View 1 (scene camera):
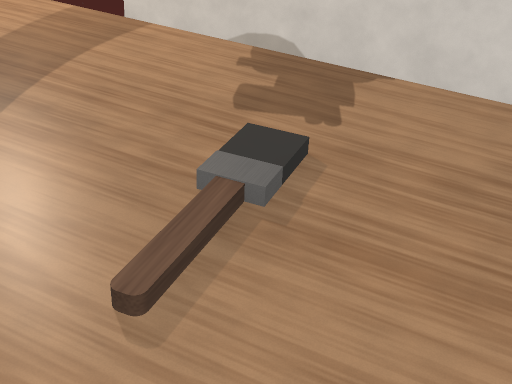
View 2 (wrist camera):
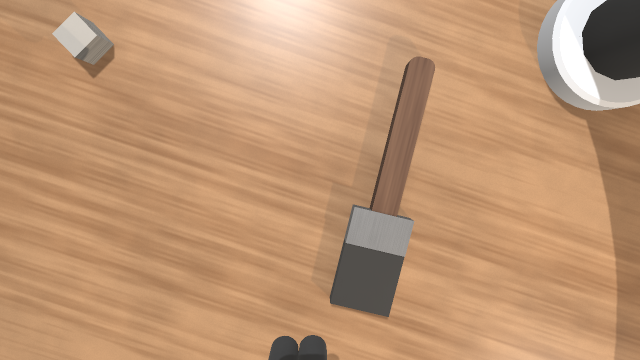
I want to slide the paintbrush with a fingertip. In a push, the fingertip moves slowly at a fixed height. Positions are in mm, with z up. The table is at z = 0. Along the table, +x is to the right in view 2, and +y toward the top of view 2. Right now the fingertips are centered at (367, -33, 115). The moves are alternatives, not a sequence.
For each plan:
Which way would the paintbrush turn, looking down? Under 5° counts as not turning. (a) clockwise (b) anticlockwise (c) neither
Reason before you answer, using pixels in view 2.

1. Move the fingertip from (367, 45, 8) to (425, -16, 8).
Center of mass: (383, 209)
Path: (306, 162) to (388, 248)
Looking along the push, its line passes 16 mm right of the center of mass.
Pushing on the right turns it counterclockwise.
Answer: b

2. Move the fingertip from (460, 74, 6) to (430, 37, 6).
Center of mass: (383, 209)
Path: (439, 120) to (395, 173)
Looking along the push, its line passes 10 mm right of the center of mass.
Pushing on the right turns it counterclockwise.
Answer: b

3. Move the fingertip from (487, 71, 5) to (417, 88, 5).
Center of mass: (383, 209)
Path: (477, 125) to (378, 101)
Looking along the push, its line passes 73 mm right of the center of mass.
Pushing on the right turns it counterclockwise.
Answer: b

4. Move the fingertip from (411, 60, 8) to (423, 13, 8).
Center of mass: (383, 209)
Path: (369, 140) to (385, 208)
Looking along the push, its line passes 1 mm left of the center of mass.
The fingertip meets that side 63° from head-on, so it slides along it, and the force ends up left of the center of mass.
That turns it clockwise.
Answer: a

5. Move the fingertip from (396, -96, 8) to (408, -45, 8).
Center of mass: (383, 209)
Path: (346, 356) to (363, 288)
The line of the push goes through the center of mass.
That leaves almost no lever to turn it.
Answer: c
